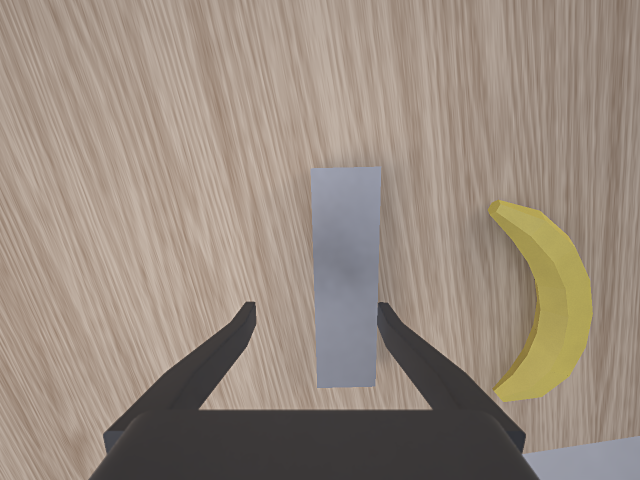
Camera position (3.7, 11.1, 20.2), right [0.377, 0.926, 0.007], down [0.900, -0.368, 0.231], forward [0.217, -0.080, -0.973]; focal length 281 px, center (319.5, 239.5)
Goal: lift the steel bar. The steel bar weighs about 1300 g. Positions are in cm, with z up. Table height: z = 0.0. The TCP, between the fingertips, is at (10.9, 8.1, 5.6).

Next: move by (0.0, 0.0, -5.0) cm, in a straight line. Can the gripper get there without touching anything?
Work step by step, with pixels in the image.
Path of the gripper's tip: (316, 313) to (317, 280)
Height above the table: 5.6 cm to 0.6 cm
After 3.3 cm, a finger hits the steel bar at (374, 300).
Answer: No.

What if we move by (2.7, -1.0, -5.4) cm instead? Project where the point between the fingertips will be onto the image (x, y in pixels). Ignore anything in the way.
(317, 313)

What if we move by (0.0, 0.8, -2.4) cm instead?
(327, 291)

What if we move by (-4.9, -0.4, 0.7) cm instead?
(273, 240)

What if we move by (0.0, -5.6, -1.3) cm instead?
(234, 334)
